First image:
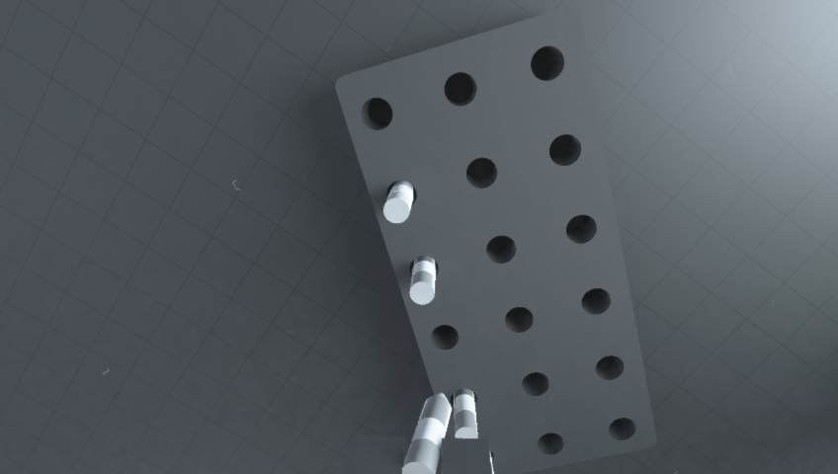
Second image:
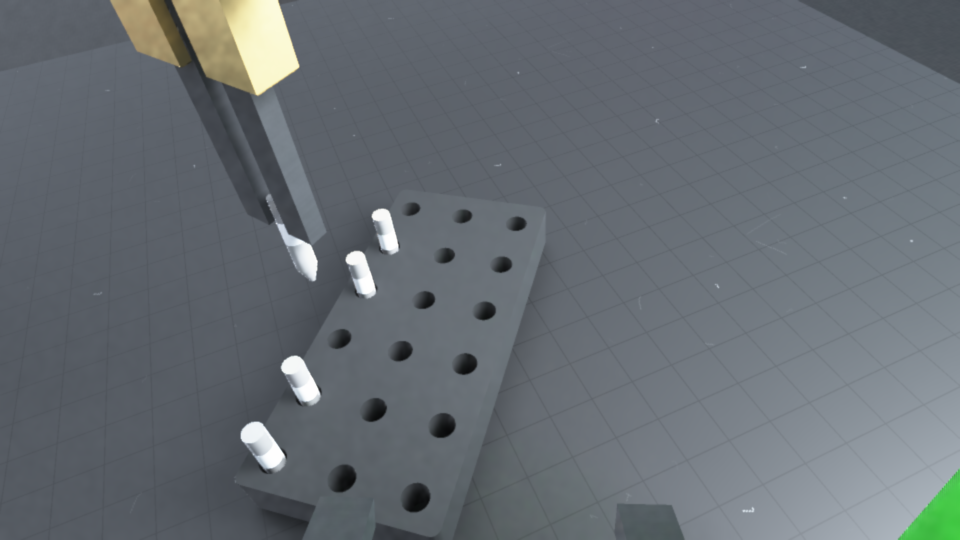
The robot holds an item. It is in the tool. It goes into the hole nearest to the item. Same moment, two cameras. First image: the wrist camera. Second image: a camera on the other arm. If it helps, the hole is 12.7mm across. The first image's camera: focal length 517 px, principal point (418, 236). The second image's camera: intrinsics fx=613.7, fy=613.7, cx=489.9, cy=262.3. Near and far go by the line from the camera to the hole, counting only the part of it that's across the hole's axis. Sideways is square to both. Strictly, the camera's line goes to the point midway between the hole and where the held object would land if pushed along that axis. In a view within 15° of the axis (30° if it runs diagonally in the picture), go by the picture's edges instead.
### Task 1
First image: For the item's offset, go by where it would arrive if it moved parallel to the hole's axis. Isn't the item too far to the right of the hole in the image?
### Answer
No
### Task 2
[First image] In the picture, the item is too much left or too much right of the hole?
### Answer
Too much left
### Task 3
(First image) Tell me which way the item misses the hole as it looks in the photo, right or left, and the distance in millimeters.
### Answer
Left, 1.7 millimeters
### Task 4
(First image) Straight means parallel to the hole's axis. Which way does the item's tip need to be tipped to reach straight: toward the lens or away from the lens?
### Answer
Toward the lens, by 6°.
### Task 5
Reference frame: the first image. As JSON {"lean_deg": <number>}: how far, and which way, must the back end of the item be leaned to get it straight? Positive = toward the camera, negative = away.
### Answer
{"lean_deg": -6}
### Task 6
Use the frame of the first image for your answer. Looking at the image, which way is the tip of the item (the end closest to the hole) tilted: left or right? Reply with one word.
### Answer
right
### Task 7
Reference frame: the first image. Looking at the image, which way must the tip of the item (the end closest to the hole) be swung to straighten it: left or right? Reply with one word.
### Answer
left
